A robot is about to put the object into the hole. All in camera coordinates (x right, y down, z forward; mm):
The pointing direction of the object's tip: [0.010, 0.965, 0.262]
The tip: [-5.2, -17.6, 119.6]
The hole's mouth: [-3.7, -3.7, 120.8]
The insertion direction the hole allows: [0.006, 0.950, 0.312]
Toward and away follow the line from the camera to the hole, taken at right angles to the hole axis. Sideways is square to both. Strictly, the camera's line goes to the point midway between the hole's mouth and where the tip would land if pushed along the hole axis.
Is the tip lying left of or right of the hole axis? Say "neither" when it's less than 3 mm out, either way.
neither
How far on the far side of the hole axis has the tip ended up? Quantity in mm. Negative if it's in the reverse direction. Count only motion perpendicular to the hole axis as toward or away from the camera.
3.2
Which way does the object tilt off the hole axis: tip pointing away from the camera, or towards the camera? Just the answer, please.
towards
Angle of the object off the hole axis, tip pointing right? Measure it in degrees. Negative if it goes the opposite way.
0
